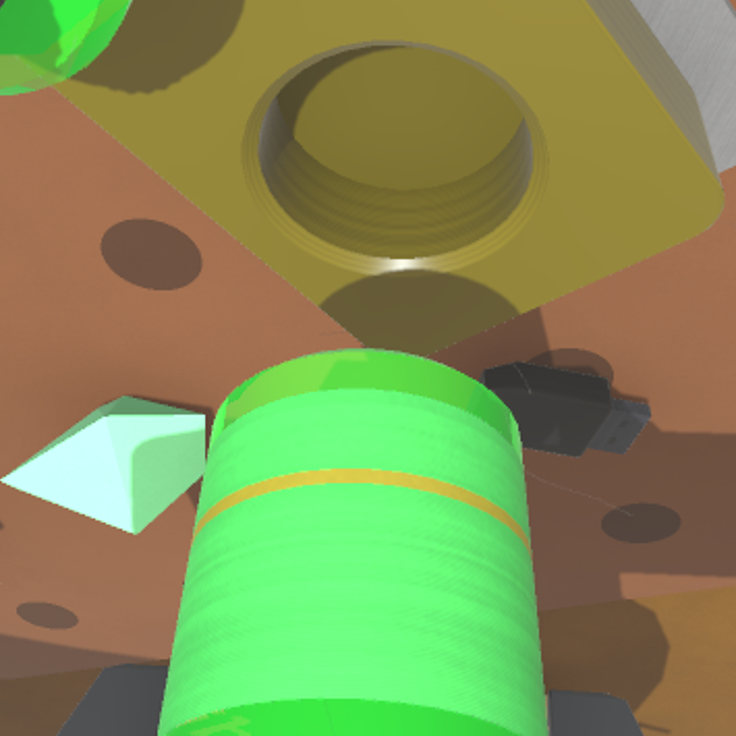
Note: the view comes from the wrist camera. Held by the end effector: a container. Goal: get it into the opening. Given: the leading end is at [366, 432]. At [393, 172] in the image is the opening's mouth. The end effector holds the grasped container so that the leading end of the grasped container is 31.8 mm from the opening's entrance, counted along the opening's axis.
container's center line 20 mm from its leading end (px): [359, 604]
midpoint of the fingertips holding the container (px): [359, 684]
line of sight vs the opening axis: 40 deg
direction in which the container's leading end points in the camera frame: [0.03, -0.70, 0.71]
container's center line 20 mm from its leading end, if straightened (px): [351, 603]
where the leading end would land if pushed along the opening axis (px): [384, 237]
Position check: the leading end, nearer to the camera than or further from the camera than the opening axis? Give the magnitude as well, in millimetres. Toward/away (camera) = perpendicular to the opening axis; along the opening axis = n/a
further, 12 mm
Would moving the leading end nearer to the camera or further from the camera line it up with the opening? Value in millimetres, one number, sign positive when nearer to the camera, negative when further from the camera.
+12
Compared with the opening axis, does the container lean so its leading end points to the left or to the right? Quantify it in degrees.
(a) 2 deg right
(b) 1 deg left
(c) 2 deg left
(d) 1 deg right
c
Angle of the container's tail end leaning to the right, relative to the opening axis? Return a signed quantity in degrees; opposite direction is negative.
+2
